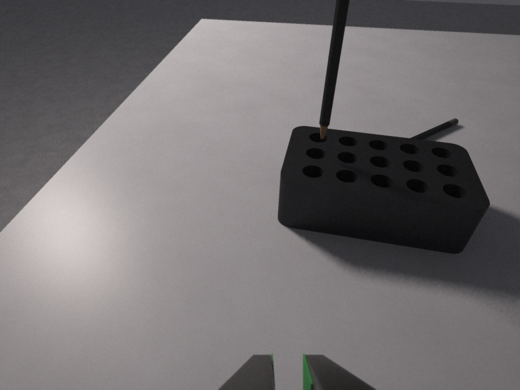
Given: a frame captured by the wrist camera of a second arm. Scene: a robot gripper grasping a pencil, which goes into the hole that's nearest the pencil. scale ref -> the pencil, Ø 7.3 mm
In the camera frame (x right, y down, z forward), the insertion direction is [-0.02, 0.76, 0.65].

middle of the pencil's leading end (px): [321, 142]
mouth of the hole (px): [315, 153]
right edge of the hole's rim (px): [325, 154]
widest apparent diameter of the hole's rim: 20 px
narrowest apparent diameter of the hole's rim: 11 px
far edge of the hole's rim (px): [316, 148]
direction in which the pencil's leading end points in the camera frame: [-0.02, 0.76, 0.65]
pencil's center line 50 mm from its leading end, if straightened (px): [331, 75]
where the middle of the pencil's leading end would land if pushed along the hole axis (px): [319, 154]
